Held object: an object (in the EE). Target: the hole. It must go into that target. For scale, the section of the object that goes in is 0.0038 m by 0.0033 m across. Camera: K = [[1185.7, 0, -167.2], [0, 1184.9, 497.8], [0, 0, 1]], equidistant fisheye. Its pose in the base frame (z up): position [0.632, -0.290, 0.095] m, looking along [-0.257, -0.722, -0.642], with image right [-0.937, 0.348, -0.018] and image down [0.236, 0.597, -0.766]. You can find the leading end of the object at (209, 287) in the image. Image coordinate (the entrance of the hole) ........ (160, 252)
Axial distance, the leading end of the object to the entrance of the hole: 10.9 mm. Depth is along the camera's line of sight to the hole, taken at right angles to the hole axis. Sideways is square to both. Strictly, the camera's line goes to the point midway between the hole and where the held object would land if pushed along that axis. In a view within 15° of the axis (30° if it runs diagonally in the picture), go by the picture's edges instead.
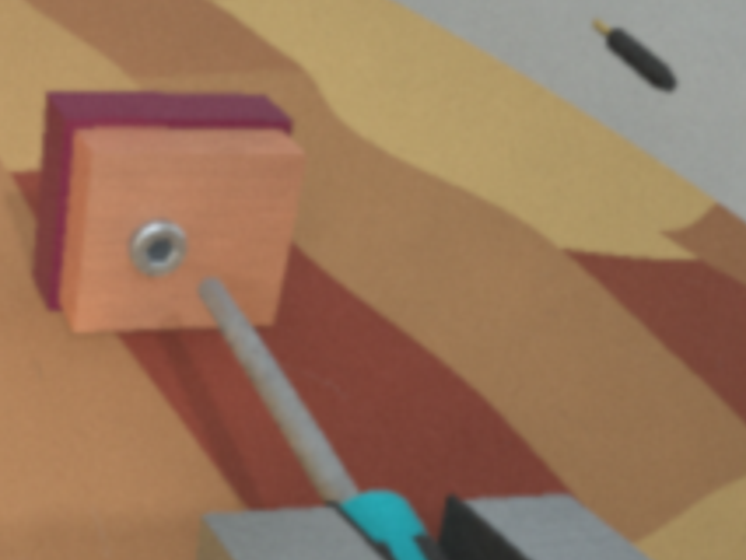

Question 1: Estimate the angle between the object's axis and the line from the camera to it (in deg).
33°
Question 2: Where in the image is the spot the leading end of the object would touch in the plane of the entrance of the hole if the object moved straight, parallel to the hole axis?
(183, 250)
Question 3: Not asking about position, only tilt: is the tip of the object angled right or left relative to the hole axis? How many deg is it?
Right, 1°
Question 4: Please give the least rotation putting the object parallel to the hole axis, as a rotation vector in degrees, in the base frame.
[-3, 1, 3]
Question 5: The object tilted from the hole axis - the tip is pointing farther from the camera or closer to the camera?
Farther
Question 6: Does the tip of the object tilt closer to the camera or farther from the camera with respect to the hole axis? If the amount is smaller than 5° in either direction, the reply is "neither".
neither
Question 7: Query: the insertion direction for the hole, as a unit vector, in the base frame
[-0.26, -0.97, 0.00]
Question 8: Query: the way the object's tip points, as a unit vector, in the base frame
[-0.31, -0.95, -0.05]
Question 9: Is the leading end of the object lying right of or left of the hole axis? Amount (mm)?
Right, 2.9 mm
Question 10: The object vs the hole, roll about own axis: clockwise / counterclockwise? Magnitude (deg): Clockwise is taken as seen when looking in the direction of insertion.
Can't tell exactly from this view: somewhere between 24° clockwise and 14° counterclockwise. I'd look again from closer, or from another side.
